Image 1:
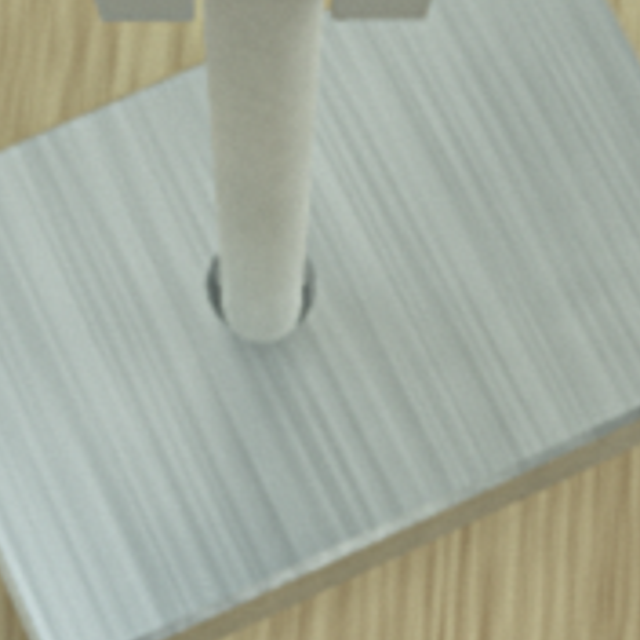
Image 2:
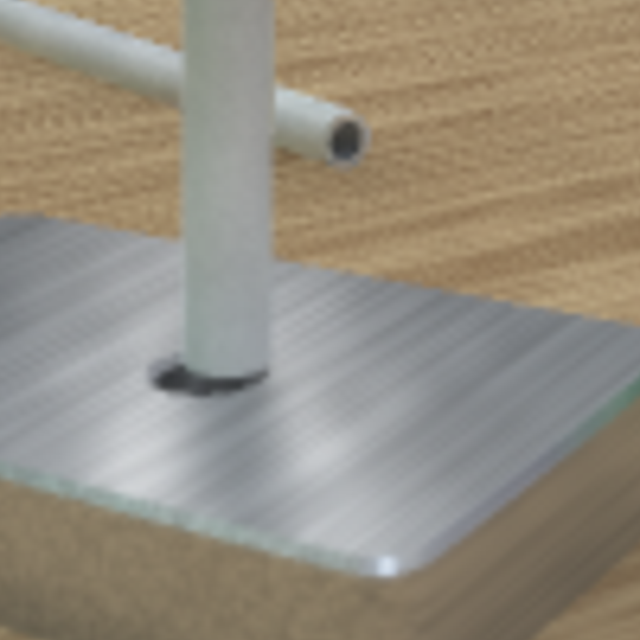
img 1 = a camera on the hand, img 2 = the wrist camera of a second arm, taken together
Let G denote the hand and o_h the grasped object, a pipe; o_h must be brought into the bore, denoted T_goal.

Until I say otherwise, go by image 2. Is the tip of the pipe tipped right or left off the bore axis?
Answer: left
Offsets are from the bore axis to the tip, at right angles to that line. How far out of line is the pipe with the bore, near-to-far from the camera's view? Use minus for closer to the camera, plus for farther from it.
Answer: +1 mm
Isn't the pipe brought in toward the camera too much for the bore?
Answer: No
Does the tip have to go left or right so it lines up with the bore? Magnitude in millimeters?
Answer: 2 mm left
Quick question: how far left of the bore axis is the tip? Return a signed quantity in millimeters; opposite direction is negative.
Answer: -2
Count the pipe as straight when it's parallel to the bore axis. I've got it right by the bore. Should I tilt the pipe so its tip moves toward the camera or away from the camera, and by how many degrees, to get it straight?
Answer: Tip away from the camera, 2°
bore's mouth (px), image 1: [261, 284]
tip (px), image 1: [261, 304]
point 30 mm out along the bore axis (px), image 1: [260, 174]
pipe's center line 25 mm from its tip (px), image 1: [261, 230]
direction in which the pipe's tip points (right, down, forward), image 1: [0.01, 0.18, 0.98]
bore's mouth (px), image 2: [206, 371]
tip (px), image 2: [227, 361]
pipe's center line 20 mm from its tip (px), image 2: [228, 168]
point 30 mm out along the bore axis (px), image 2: [190, 80]
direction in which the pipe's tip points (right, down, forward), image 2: [0.03, 0.97, 0.23]
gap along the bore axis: 0 mm
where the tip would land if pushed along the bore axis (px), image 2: [227, 365]
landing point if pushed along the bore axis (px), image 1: [261, 305]
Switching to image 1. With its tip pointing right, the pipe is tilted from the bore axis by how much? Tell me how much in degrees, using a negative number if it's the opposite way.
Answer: 0
